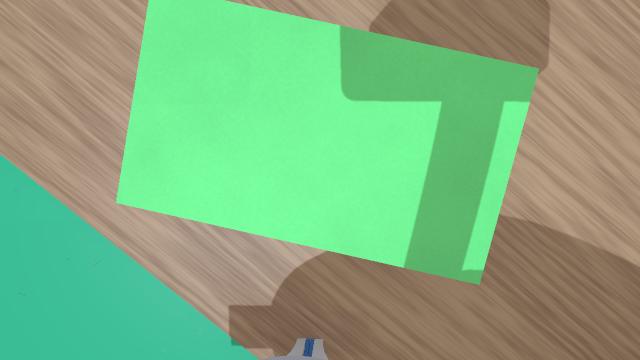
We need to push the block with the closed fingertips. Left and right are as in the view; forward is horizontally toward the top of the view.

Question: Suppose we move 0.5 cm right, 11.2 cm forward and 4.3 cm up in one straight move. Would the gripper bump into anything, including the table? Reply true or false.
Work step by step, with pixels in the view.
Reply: Path of the gripper's tip: (310, 352) to (317, 49)
Height above the table: 1.1 cm to 5.4 cm
After 4.8 cm, a finger hits the block at (335, 250).
Answer: true

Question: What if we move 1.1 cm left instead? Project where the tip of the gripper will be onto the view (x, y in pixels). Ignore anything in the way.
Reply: (283, 352)

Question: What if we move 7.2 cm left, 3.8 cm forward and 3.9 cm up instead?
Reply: (72, 301)
